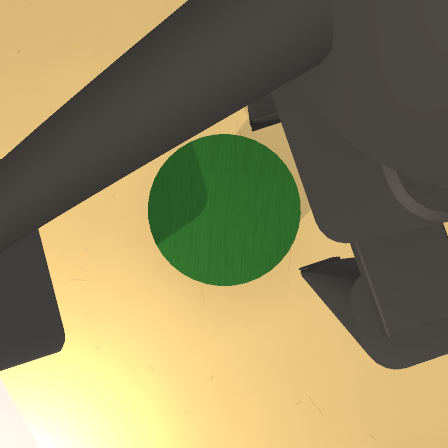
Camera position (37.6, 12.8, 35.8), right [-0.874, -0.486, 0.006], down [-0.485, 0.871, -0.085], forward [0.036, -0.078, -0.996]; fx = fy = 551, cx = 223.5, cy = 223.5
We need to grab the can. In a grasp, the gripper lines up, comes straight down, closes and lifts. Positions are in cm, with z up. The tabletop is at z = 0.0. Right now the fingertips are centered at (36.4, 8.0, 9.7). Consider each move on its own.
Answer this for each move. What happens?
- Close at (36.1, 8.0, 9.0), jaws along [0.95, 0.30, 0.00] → A finger hits the can on the way in.
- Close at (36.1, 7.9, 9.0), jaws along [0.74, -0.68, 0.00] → It slips out as the fingers close.
